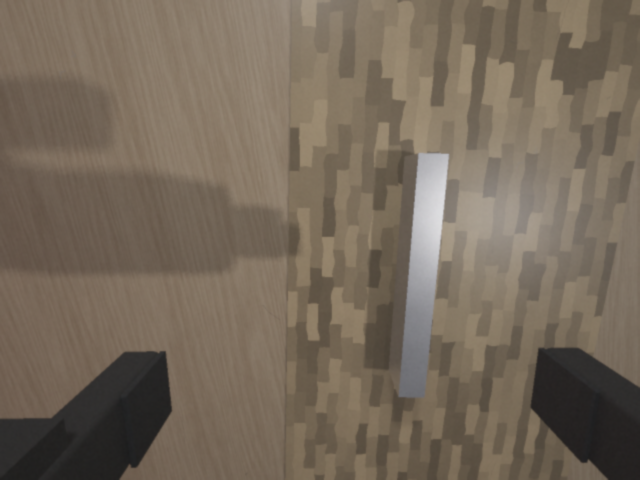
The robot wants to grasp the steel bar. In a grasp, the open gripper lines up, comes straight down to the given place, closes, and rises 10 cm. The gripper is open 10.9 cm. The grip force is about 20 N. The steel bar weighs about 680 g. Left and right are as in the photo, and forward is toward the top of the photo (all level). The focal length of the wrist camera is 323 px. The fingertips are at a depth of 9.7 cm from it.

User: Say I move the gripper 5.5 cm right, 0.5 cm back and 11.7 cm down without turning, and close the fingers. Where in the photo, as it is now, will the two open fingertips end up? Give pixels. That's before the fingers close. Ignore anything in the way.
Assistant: [333, 277] and [498, 275]

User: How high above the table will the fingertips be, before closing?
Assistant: 2.0 cm

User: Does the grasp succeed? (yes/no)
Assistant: yes

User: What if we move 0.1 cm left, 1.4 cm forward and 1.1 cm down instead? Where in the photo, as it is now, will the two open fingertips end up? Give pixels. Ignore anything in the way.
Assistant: [179, 320] and [513, 317]

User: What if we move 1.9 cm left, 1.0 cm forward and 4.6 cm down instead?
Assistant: [171, 295] and [424, 293]
